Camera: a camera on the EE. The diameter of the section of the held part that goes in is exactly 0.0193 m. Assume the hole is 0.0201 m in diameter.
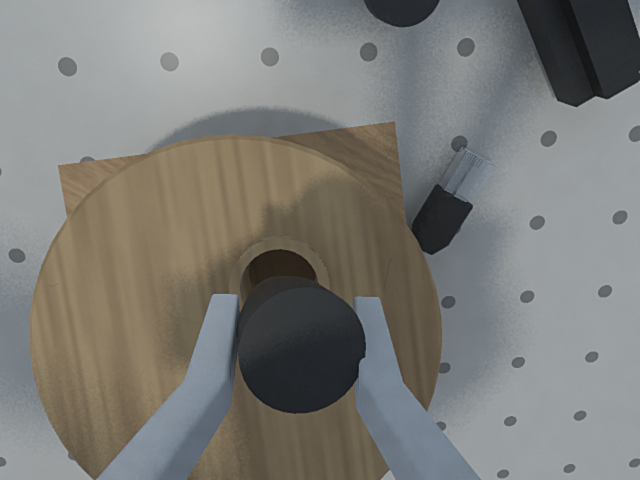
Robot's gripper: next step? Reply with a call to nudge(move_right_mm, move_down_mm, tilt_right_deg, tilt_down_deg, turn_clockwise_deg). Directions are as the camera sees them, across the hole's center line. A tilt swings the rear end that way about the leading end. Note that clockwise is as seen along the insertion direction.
nudge(-1.2, 0.7, -10, -1, 0)
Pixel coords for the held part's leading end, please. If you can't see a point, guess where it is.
[280, 311]
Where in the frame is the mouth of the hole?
[279, 288]
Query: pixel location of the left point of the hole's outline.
[240, 288]
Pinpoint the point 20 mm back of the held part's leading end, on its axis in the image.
[298, 341]
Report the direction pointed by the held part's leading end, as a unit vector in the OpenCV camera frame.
[-0.21, -0.11, 0.97]
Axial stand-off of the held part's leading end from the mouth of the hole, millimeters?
Can't tell exactly when looking along the axis: probably 21 to 36 mm. A side view would settle it.
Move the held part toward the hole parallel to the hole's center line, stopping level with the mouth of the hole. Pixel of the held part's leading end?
[284, 285]
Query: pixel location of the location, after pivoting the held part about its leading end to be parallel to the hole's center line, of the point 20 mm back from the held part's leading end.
[276, 340]
